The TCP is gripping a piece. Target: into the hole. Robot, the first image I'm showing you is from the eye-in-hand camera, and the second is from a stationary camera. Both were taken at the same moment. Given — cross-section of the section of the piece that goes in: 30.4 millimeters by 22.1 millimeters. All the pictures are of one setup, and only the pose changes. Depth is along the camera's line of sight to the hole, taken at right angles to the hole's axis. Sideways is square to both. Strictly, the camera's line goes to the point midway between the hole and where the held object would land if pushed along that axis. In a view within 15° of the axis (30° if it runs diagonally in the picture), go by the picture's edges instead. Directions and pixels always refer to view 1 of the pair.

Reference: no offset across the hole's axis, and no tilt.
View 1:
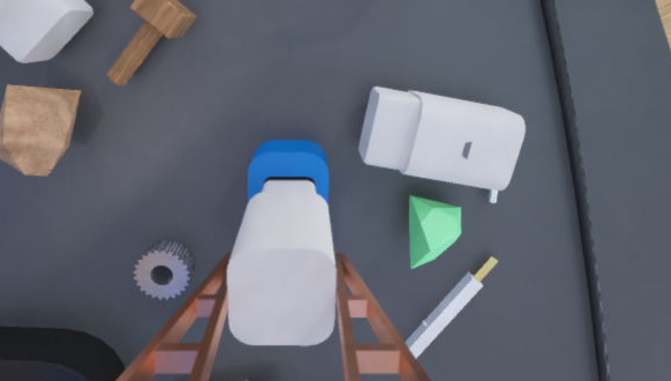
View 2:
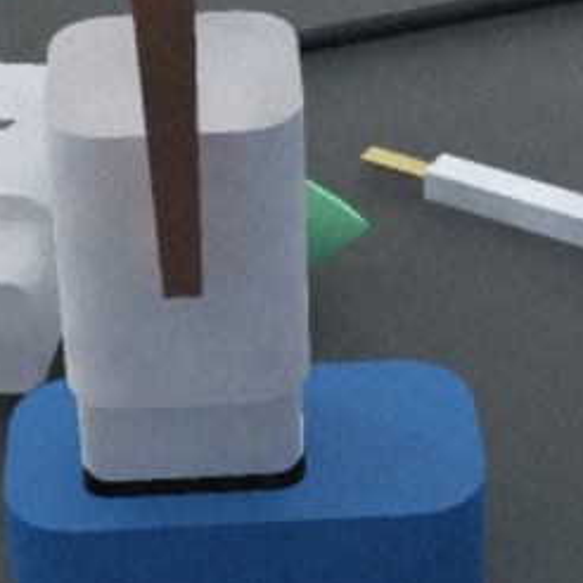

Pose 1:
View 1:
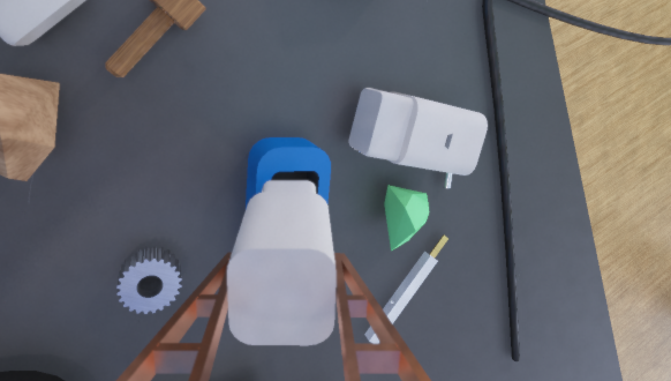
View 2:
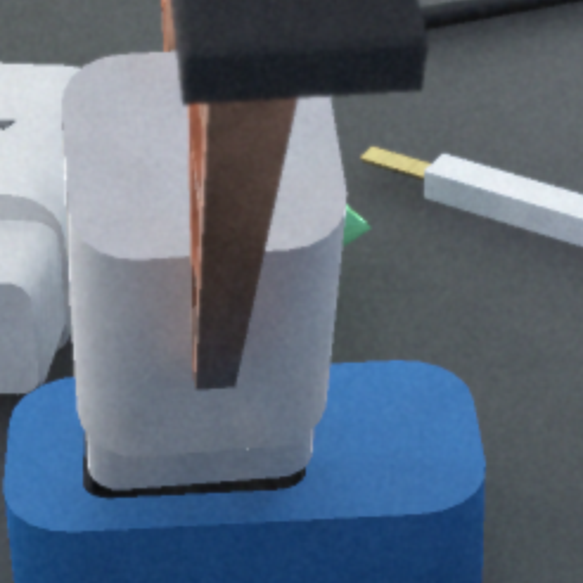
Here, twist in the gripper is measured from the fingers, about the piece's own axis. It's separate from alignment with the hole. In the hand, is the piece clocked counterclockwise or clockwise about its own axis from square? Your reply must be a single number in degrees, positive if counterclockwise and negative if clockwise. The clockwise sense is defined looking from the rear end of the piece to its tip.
0.0
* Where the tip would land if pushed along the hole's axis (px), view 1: [284, 205]

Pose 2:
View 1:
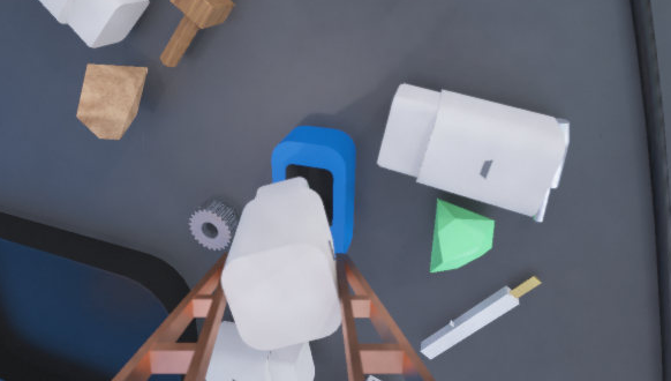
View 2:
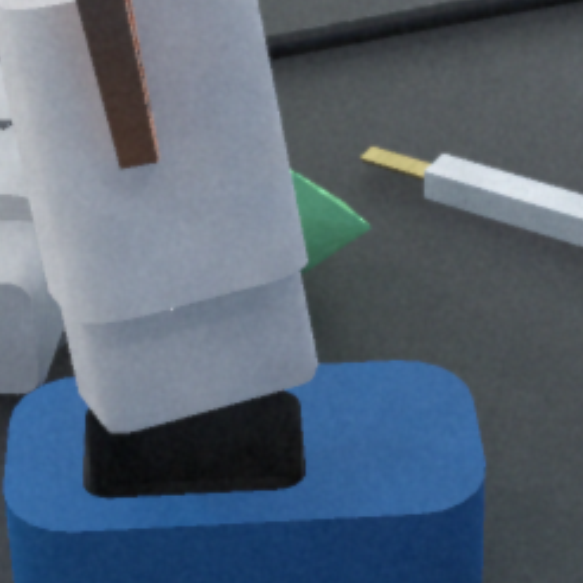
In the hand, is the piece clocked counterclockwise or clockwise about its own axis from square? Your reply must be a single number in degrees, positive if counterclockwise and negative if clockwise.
15.8
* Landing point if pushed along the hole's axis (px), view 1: [300, 197]

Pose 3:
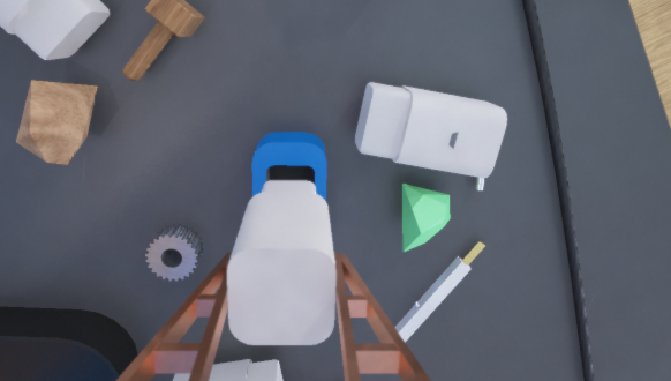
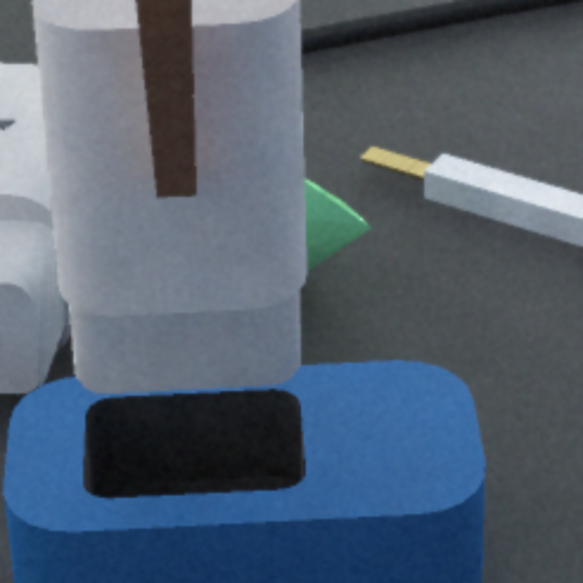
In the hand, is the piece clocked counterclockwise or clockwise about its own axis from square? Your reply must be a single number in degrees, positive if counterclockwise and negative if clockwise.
0.0
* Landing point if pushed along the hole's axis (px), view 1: [290, 196]
